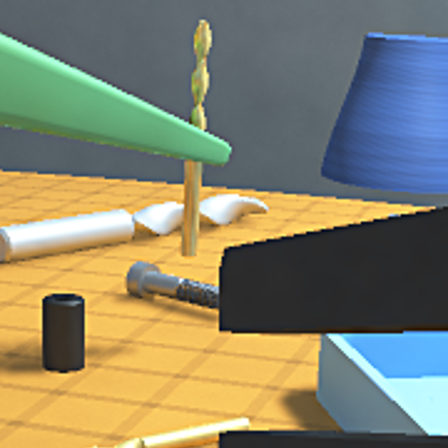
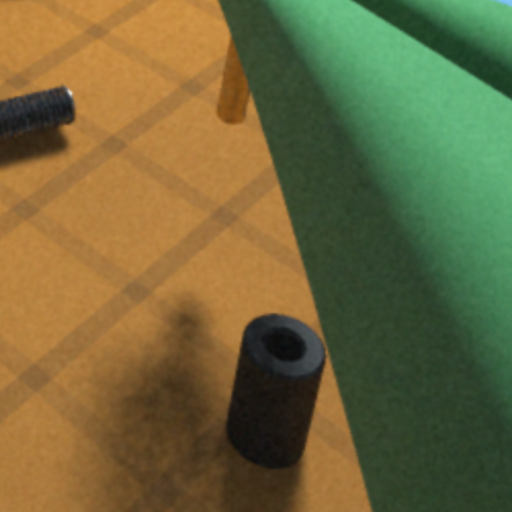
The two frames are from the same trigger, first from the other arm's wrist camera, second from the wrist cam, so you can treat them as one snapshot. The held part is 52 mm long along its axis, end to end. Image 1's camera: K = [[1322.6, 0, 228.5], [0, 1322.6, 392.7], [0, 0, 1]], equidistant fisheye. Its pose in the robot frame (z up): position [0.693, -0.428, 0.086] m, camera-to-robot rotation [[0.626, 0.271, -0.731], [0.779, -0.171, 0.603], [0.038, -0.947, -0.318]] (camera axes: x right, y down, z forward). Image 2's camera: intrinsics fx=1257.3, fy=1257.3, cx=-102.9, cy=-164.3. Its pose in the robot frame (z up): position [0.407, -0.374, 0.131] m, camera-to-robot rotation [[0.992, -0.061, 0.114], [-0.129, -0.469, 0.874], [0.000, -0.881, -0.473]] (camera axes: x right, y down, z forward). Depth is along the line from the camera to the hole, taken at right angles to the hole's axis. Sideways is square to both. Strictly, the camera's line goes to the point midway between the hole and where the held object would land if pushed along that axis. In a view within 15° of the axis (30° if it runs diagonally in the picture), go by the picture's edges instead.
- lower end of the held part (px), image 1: [188, 255]
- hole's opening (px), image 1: [63, 297]
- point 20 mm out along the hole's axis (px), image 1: [64, 205]
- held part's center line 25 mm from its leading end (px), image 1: [195, 144]
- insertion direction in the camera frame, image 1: [-0.04, 0.95, 0.32]
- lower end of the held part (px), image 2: [230, 117]
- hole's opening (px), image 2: [284, 343]
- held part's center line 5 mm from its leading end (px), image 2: [236, 86]
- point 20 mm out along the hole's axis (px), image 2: [312, 210]
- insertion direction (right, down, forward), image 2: [0.00, 0.88, 0.47]
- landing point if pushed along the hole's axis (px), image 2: [223, 155]
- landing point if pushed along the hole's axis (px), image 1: [187, 284]

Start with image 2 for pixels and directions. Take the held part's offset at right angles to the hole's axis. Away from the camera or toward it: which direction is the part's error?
Away from the camera.

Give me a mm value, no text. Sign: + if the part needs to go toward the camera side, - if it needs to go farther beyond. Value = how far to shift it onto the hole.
28.2

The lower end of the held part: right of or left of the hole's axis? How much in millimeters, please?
10.7 mm left

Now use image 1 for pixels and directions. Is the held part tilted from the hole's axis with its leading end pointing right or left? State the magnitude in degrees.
2 deg left

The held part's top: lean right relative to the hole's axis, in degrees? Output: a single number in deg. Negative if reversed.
2
